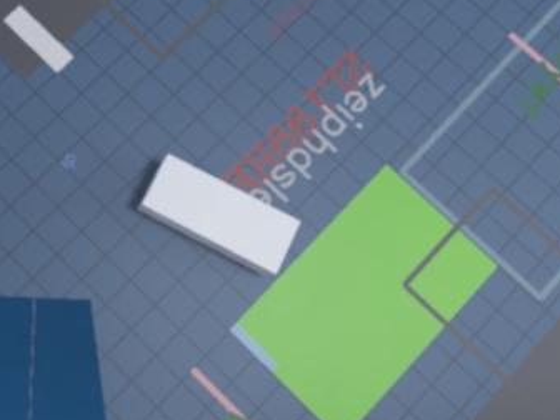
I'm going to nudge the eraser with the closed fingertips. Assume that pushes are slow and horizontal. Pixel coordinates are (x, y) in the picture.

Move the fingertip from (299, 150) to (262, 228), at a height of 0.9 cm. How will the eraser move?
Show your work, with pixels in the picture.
In the picture, it goes mostly down.
The center of mass is at (216, 215).
The push's line passes right of the center of mass.
Pushing down, right of the center of mass, turns it clockwise.
Answer: It slides, and turns clockwise by about 35° (seen from above).
